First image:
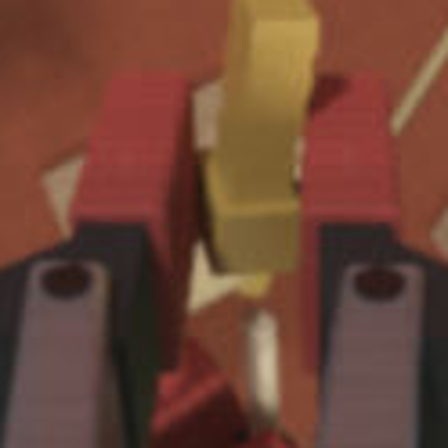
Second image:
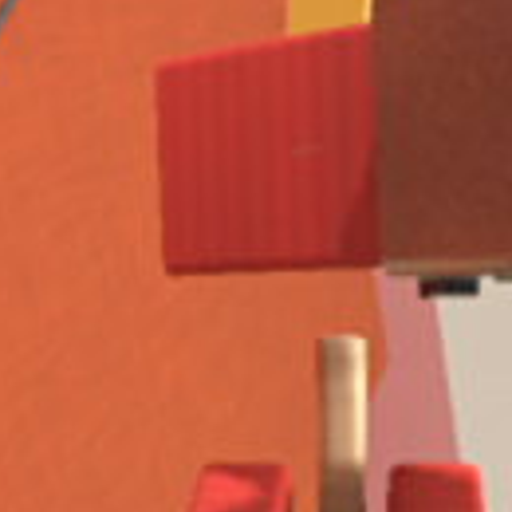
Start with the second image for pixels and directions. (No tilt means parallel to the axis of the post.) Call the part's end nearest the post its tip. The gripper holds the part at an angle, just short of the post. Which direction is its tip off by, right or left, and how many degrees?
Left, 5 degrees
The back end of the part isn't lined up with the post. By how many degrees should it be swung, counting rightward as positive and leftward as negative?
-5°
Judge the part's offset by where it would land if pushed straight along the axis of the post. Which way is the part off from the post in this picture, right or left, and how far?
Left, 2 mm
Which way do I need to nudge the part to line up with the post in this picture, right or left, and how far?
Right, 2 mm
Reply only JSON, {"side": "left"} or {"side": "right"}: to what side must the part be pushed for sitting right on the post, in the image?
{"side": "right"}
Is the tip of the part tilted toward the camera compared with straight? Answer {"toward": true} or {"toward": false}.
{"toward": true}
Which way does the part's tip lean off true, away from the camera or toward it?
Toward
